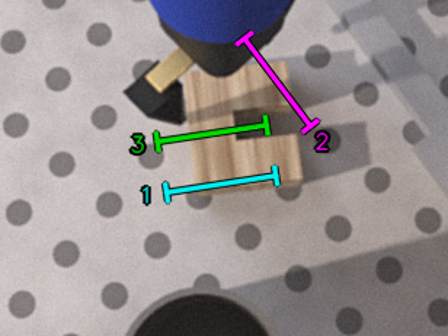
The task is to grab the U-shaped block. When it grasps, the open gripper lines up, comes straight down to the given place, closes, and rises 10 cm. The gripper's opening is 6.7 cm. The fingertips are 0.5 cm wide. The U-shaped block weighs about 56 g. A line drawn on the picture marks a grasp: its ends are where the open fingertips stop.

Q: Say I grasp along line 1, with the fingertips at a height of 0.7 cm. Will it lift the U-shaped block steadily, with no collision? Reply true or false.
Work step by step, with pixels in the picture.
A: Open fingertips: [166, 192] and [275, 175]
Way in: a finger hits the U-shaped block at [278, 166].
Answer: false
